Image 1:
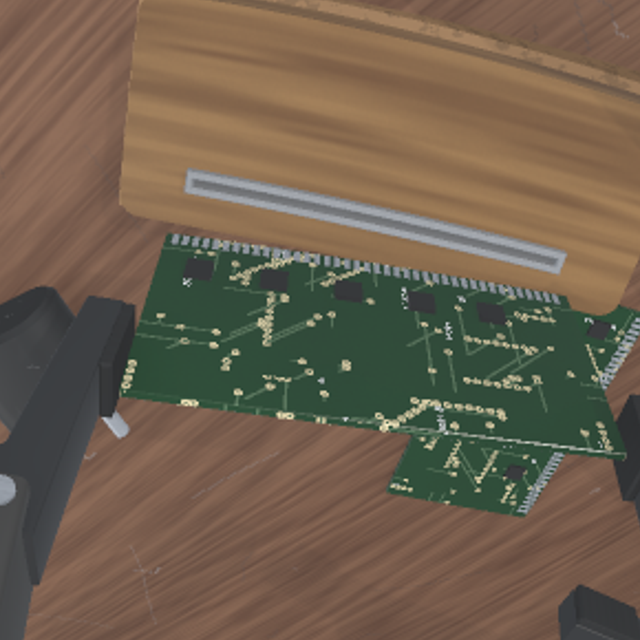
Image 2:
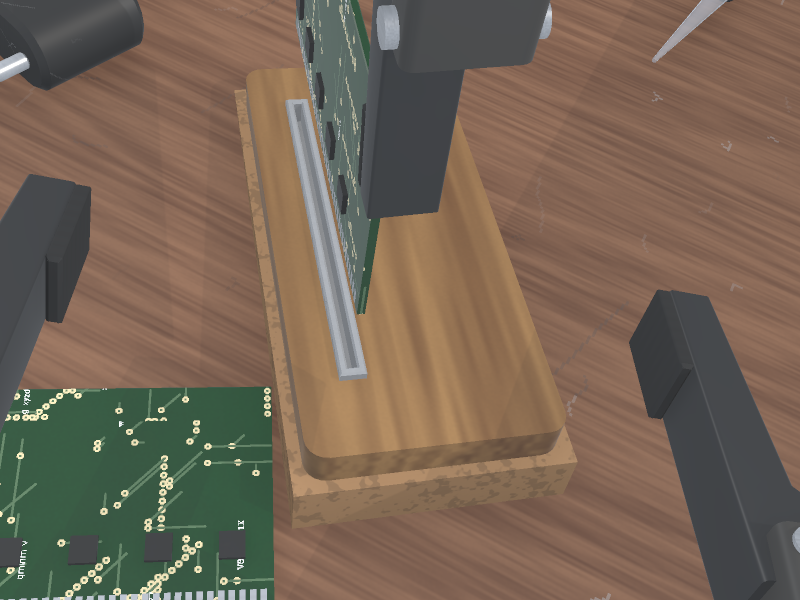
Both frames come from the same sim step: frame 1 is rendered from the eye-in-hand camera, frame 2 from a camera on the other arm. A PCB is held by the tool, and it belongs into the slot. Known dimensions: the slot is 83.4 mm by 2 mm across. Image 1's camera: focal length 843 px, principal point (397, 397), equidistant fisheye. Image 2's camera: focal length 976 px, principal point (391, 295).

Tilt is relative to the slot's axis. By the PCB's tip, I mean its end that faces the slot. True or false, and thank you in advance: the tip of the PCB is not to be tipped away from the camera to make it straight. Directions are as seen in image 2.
True

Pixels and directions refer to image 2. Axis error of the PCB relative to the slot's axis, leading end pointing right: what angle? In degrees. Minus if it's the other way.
-1
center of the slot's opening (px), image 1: (377, 221)
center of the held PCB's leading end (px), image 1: (373, 265)
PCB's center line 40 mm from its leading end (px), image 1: (383, 394)
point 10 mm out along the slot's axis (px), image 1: (375, 243)
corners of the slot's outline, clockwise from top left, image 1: (199, 181), (551, 258), (548, 265), (198, 189)
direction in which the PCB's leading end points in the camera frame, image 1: [-0.06, -0.65, 0.76]
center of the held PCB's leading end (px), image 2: (326, 153)
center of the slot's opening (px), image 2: (321, 219)
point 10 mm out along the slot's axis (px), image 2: (324, 186)
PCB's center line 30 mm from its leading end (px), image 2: (335, 42)
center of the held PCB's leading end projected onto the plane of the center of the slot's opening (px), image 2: (321, 219)
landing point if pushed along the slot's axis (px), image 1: (377, 221)

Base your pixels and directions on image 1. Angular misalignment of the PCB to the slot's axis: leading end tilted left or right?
left
